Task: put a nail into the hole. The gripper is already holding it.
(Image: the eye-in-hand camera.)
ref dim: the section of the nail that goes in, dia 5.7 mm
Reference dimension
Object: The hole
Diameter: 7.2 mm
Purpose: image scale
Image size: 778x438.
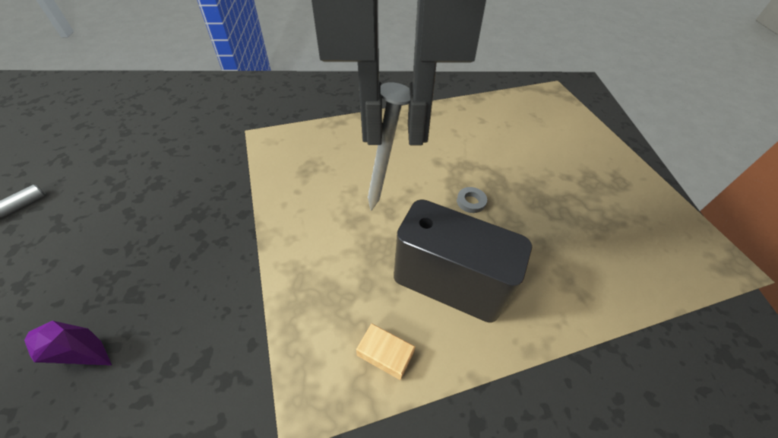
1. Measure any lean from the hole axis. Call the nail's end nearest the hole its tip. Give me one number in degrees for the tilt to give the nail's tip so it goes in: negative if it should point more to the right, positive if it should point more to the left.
-8°

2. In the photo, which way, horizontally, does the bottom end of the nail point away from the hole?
Left

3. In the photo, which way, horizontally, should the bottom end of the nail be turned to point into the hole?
Right

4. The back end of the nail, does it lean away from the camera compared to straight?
Yes

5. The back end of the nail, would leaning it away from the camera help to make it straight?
No

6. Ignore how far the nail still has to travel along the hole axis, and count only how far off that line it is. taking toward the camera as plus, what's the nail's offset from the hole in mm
+4.5 mm

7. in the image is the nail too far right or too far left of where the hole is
too far left

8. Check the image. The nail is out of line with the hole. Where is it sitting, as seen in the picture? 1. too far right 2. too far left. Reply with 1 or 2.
2

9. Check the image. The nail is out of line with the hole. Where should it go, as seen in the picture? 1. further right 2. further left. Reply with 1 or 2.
1
